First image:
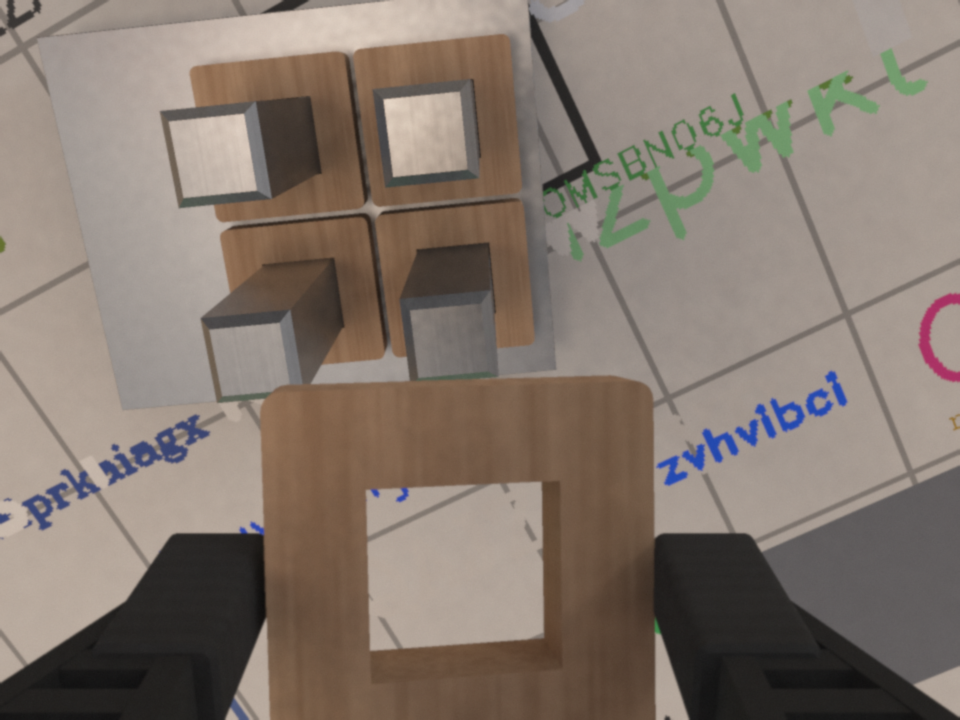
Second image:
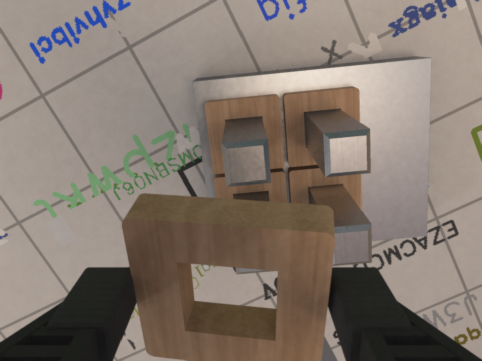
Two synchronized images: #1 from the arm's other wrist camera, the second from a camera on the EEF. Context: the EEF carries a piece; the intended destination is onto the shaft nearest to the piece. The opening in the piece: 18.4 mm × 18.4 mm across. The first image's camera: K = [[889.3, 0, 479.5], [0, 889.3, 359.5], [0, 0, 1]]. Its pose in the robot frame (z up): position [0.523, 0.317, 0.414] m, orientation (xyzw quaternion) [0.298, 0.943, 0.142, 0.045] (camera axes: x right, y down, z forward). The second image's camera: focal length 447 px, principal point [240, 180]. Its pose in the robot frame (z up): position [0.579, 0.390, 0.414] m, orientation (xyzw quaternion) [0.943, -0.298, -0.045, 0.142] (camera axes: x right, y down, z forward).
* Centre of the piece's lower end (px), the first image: [455, 557]
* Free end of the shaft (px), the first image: [449, 341]
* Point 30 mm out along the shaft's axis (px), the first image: [443, 392]
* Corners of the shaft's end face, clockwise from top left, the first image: [410, 310], [481, 303], [487, 371], [418, 378]
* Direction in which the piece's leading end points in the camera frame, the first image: [-0.15, -0.05, 0.99]
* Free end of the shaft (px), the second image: [246, 164]
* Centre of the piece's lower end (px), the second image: [235, 273]
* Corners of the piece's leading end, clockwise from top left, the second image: [136, 191], [334, 204], [319, 343], [158, 325]
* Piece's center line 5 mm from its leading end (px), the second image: [230, 290]
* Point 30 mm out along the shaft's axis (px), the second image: [247, 188]
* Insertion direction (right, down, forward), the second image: [0.00, -0.29, 0.96]
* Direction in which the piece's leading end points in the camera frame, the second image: [0.15, -0.51, 0.85]
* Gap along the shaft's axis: 84 mm
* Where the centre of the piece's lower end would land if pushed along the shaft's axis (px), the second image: [237, 165]
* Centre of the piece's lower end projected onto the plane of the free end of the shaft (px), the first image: [467, 338]

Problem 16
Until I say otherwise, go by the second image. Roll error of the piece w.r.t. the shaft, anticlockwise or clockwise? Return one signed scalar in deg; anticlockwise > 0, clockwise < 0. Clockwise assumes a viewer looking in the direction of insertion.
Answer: -6

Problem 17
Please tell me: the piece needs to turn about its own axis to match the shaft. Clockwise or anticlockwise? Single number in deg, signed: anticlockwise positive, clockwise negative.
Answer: +6

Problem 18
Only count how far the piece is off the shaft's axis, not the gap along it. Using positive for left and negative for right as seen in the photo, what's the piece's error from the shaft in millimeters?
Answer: +3 mm

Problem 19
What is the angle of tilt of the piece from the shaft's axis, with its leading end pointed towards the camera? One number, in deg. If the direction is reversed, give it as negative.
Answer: +14

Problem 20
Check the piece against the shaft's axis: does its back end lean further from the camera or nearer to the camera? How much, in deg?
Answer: 14 degrees further

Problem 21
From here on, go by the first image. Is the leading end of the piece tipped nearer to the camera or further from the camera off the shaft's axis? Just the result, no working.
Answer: Further

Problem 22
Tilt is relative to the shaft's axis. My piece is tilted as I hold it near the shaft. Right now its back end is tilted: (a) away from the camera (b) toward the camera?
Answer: b
